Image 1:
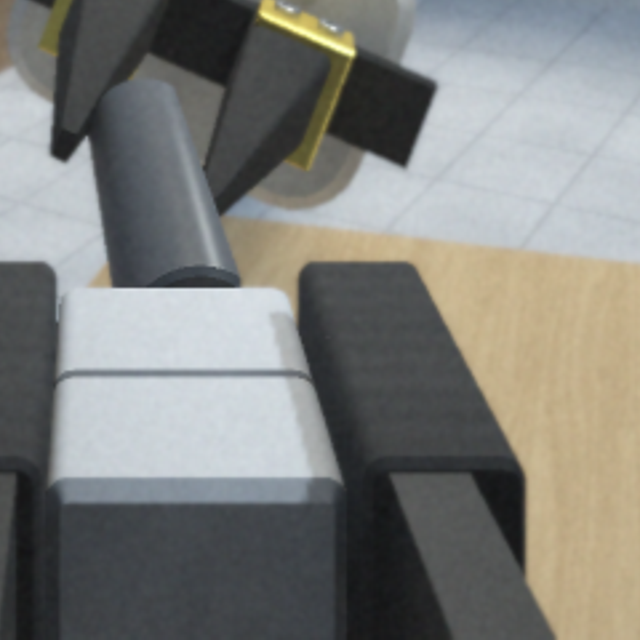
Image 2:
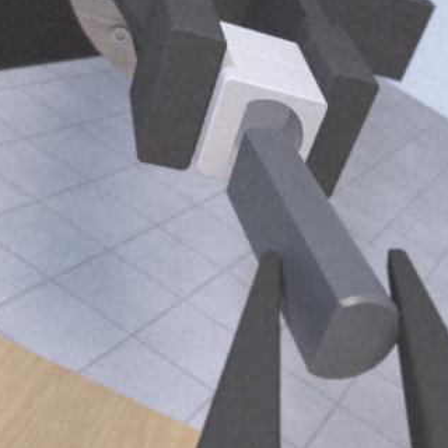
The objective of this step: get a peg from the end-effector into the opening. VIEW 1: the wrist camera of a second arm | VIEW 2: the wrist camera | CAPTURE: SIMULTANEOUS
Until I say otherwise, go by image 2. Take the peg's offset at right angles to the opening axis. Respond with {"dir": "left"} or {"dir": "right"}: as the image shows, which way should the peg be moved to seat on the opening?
{"dir": "right"}
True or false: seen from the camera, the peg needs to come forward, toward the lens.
False
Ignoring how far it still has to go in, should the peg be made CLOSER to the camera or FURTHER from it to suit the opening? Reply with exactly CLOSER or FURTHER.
FURTHER
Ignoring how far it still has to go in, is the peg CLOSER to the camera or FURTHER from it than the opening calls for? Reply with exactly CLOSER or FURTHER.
CLOSER
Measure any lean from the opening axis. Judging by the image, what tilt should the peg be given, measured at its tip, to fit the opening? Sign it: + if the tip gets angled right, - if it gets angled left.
6°
